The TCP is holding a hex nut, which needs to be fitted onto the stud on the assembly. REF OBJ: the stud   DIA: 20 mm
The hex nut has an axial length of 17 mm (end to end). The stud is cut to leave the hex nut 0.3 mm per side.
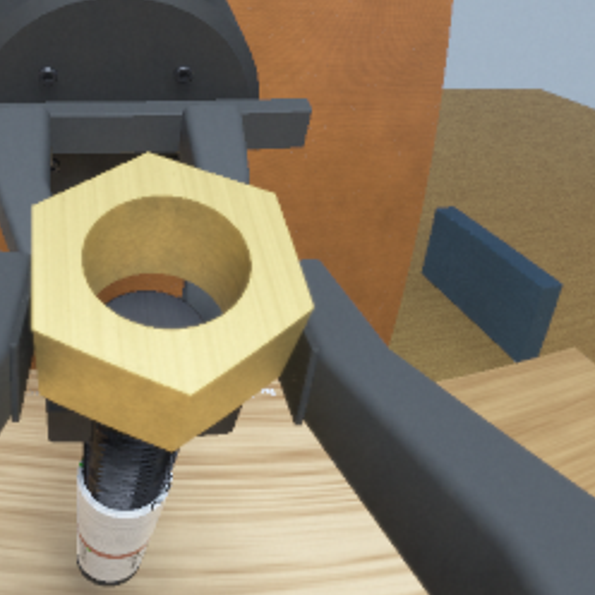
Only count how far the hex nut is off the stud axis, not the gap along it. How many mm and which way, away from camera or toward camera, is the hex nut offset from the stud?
4.7 mm toward the camera.
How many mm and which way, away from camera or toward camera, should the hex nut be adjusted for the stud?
4.7 mm away from the camera.
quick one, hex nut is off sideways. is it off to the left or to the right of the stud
to the right
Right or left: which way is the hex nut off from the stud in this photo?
It's off to the right.
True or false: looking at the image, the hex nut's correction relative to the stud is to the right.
False
